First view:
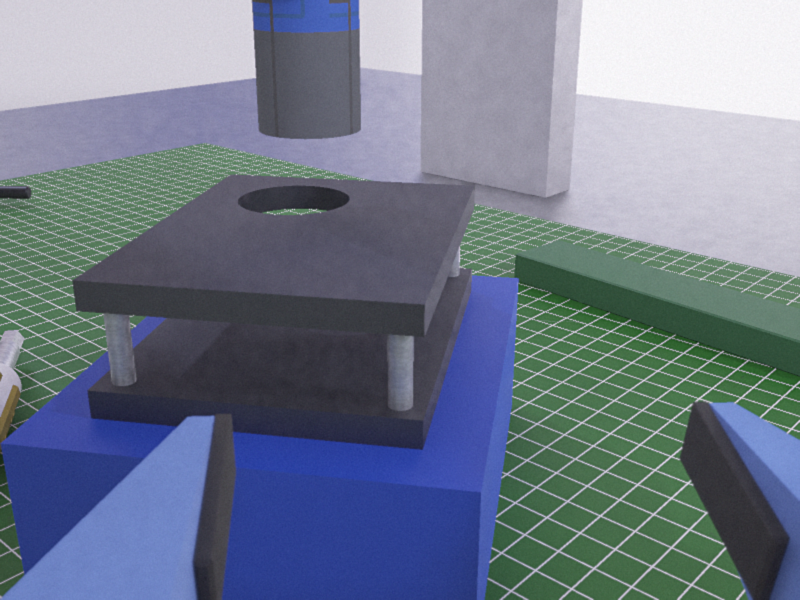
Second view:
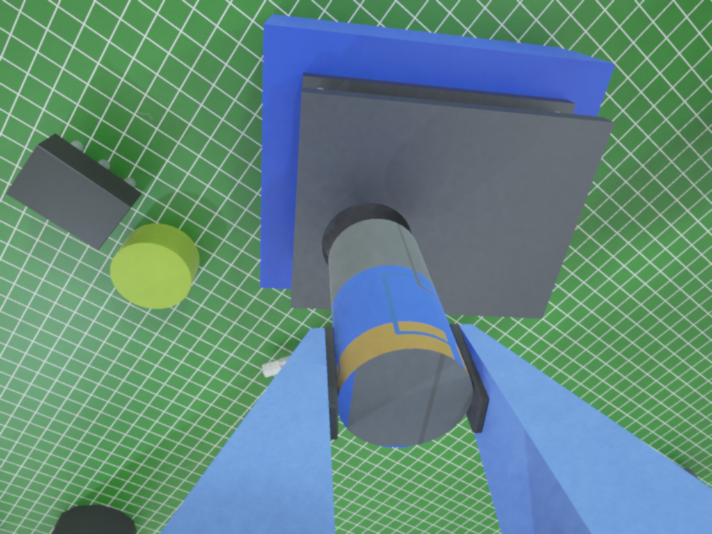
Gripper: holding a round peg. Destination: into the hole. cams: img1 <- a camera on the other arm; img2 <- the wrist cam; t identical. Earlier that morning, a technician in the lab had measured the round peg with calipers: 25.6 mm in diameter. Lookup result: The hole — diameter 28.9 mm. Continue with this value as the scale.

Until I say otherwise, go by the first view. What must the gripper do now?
Move the round peg 4.8 mm to the left. Then guide it straight in.
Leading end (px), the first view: (310, 129)
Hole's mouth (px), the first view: (293, 199)
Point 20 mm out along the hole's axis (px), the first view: (290, 121)
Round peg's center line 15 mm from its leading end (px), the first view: (308, 67)
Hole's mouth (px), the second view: (367, 245)
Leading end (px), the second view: (374, 260)
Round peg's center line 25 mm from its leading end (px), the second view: (385, 313)
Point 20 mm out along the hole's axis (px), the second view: (374, 278)
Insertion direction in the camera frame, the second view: [-0.08, -0.51, 0.86]
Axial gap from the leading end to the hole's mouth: 18.3 mm
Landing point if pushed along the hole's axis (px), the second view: (367, 231)
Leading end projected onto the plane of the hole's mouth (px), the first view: (312, 199)
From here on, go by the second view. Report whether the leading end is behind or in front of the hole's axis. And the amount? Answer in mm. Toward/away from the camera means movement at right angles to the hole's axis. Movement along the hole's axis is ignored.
4.8 mm in front
